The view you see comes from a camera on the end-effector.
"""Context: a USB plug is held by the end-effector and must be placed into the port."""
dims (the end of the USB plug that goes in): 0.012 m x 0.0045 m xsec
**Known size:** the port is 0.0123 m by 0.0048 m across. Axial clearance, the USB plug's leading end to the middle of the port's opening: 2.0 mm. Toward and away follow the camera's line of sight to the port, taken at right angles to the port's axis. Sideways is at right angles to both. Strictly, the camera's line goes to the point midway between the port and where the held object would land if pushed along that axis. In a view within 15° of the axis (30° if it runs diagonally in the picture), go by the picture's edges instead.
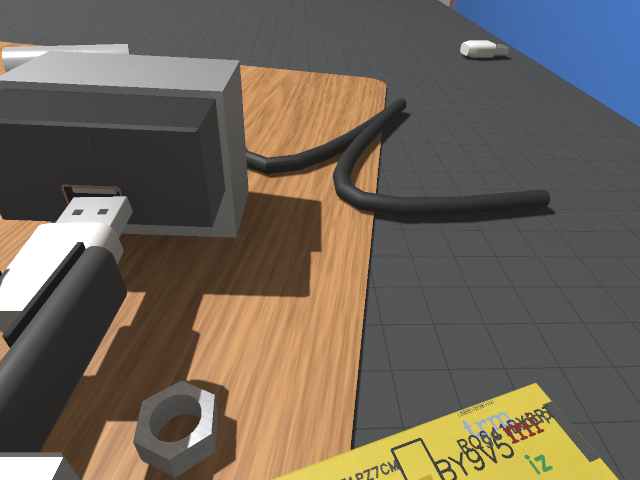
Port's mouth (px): x=93, y=196
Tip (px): x=103, y=204
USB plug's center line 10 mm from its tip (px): x=86, y=233
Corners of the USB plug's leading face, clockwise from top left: x=73, y=196, x=127, y=195, x=133, y=211, x=80, y=212
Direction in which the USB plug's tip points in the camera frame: [-0.03, -0.65, 0.76]
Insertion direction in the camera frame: [-0.01, -0.60, 0.80]
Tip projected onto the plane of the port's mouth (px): x=107, y=199
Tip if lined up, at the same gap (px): x=89, y=200
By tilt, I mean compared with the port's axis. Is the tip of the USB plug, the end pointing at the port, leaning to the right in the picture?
No
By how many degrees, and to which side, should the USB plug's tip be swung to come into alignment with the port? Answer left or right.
3 degrees, right
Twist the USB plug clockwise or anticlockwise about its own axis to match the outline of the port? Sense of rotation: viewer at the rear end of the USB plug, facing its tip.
Clockwise
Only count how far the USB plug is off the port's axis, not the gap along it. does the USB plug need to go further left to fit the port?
yes
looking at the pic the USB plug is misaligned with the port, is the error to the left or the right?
to the right
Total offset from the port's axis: 3 mm
